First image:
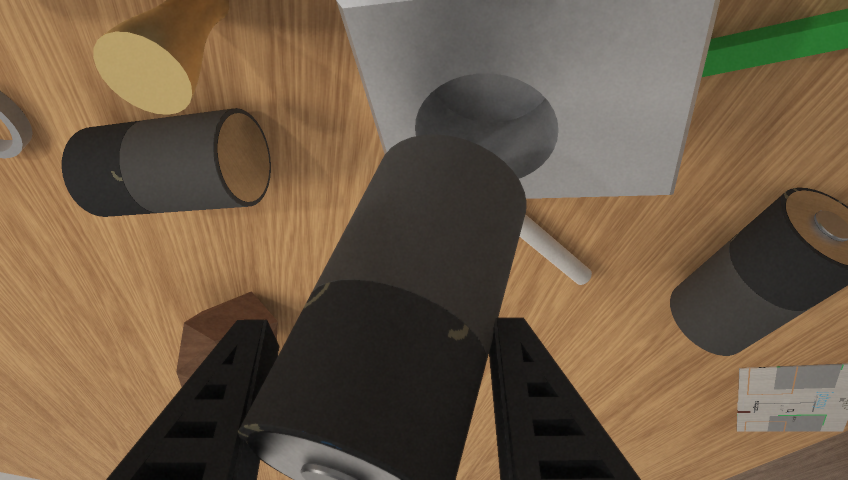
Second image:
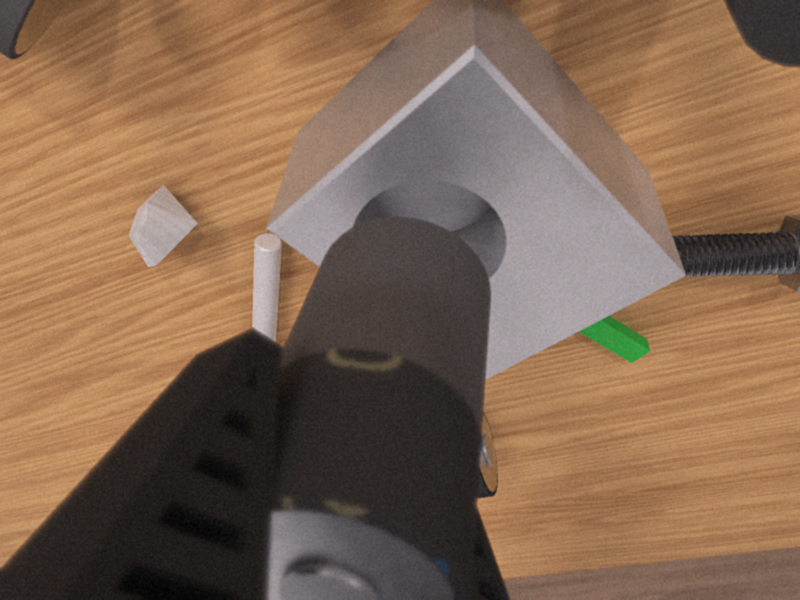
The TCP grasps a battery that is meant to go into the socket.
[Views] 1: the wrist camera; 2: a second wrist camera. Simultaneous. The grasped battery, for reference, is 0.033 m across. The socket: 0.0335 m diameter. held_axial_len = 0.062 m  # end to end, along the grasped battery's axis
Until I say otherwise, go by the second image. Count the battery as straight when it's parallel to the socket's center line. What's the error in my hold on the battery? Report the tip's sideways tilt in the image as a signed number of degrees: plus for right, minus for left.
5.2°
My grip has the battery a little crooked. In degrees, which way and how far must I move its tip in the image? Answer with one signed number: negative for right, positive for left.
5.2°
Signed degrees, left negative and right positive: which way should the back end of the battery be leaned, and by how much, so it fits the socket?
+5.2°
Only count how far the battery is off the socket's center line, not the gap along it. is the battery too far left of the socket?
yes
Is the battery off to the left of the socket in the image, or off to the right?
It's off to the left.
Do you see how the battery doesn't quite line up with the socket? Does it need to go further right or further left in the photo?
It needs to go further right.
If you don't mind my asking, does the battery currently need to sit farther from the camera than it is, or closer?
farther
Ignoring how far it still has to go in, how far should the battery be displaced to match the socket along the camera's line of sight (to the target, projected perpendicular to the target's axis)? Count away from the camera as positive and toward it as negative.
+5 mm
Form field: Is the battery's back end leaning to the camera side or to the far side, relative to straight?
The back end leans 8.3° to the camera side.
